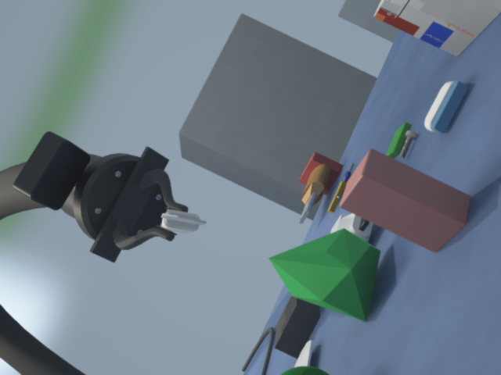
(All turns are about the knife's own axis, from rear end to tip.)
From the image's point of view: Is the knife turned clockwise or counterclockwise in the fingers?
counterclockwise

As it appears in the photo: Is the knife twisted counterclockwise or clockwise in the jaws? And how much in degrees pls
counterclockwise, 16.5 degrees

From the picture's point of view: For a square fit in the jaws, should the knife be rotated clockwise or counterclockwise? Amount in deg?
clockwise, 16.5 degrees
